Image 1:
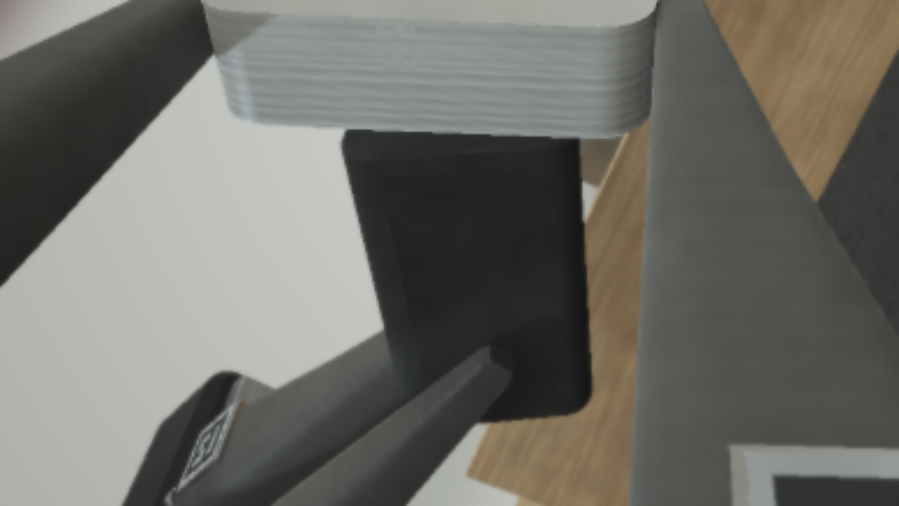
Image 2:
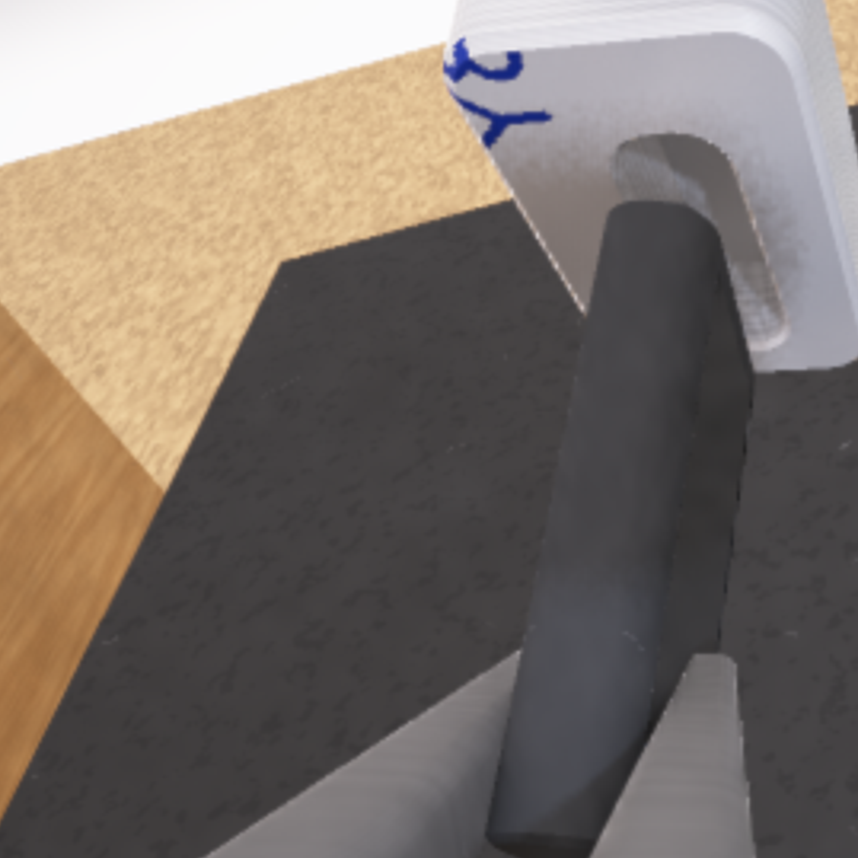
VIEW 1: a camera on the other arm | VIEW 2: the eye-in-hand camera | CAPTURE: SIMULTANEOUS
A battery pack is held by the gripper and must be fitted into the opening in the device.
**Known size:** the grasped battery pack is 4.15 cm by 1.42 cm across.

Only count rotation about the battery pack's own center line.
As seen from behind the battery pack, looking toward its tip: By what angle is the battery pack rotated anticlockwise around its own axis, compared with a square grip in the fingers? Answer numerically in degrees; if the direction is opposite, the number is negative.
2
